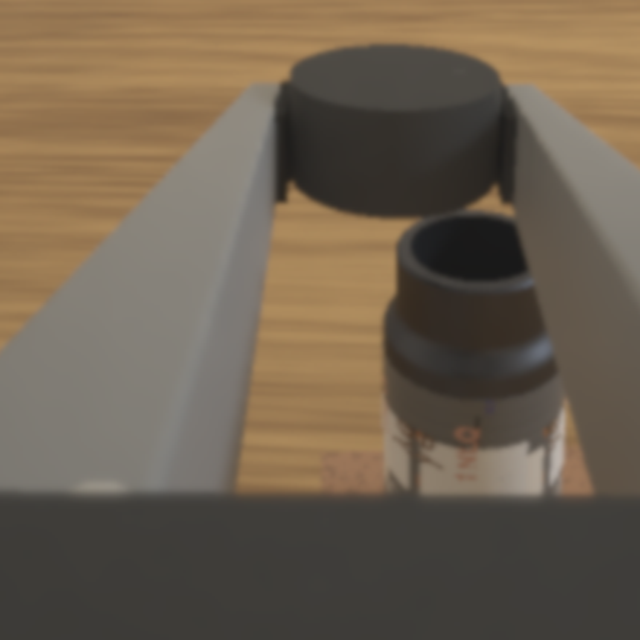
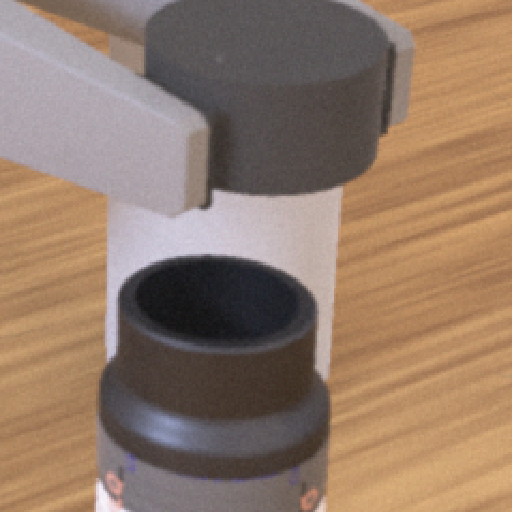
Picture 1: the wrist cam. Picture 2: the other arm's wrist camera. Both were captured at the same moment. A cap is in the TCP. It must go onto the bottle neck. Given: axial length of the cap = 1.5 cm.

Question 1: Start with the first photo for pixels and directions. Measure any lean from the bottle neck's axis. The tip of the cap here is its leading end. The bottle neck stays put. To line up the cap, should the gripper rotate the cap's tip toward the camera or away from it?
Rotate the tip 3.0° away from the camera.

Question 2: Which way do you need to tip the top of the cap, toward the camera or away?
toward

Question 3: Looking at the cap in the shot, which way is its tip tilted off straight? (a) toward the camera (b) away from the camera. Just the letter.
a

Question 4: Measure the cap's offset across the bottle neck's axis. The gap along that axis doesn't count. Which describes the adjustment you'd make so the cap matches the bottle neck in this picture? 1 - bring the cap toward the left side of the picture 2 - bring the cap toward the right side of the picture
2

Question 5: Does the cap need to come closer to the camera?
No.

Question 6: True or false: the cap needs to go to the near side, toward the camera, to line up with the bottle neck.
False

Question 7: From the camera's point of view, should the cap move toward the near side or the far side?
Toward the far side.

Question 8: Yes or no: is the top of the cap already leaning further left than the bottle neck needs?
no

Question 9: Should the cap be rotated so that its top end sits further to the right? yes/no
no

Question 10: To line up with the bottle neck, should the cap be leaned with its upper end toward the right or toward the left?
Its upper end should be leaned toward the left.
